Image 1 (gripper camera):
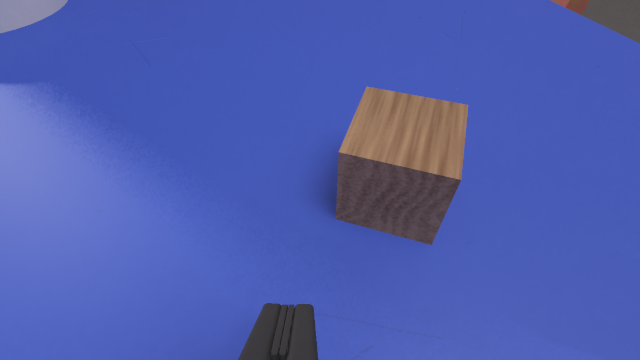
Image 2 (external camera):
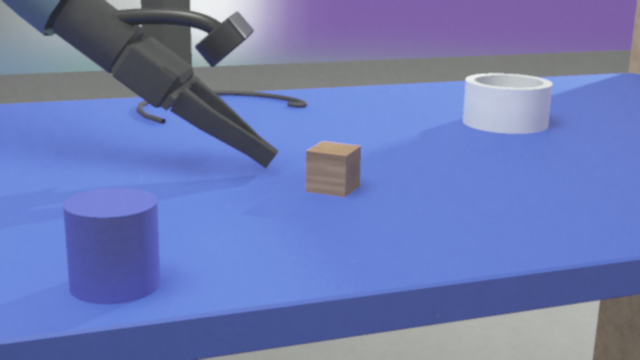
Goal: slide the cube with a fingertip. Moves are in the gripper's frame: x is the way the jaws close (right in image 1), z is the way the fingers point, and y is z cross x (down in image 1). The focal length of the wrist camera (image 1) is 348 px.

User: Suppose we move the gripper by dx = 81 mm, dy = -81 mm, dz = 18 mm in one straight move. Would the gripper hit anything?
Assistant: No
